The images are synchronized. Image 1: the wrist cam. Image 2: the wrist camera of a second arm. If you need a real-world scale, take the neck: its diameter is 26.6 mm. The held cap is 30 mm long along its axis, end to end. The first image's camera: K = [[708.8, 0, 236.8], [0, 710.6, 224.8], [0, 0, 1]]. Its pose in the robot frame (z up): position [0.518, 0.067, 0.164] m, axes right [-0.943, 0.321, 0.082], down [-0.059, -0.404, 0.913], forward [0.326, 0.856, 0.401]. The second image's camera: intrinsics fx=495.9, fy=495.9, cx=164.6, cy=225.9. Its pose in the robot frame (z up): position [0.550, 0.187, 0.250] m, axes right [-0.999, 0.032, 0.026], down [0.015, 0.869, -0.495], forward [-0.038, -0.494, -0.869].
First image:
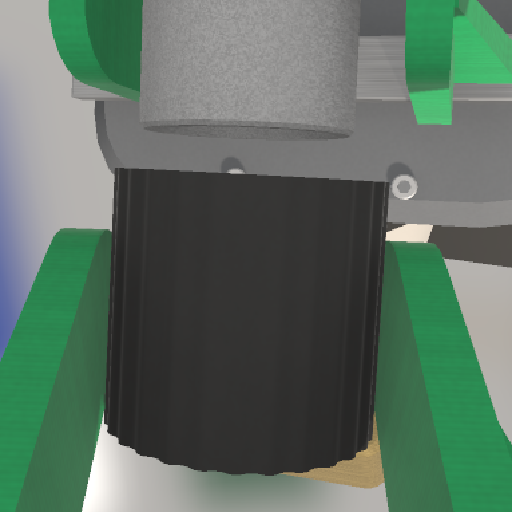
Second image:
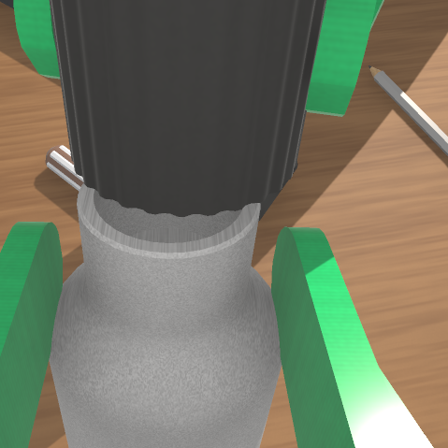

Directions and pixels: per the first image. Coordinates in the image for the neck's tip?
(246, 133)
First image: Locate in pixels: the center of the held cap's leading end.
(251, 175)
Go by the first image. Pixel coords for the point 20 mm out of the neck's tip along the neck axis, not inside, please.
(240, 292)
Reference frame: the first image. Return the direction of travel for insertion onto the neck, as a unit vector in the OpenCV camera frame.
[0.04, -1.00, -0.07]
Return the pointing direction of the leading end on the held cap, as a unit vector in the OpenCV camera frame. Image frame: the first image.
[0.05, -1.00, -0.07]
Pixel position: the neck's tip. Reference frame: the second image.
(168, 193)
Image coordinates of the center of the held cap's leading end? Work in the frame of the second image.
(183, 148)
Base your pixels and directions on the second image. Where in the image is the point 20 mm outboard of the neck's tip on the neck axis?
(171, 57)
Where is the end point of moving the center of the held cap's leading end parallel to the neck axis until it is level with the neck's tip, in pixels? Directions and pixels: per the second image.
(182, 178)
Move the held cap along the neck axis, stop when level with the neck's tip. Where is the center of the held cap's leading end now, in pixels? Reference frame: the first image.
(253, 131)
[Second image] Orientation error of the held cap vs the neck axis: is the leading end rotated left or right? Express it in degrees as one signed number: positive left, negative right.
-1
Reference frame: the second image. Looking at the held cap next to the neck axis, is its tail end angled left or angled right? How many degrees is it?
1° left
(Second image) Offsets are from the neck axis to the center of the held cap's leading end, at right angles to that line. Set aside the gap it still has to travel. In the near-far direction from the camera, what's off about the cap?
It's too far from the camera.
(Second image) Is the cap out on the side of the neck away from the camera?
Yes
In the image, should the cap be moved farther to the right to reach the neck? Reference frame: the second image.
No
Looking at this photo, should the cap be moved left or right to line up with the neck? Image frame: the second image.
It should be moved left.
